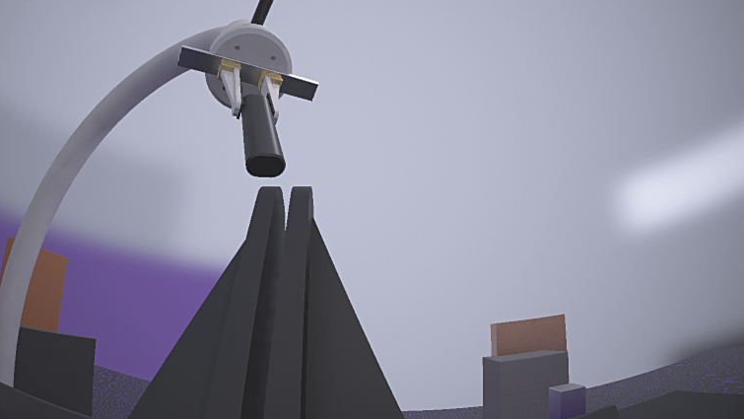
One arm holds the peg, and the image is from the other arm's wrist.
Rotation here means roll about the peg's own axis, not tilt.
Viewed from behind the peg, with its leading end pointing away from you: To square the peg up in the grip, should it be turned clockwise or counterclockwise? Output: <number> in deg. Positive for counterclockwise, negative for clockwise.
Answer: +10.6
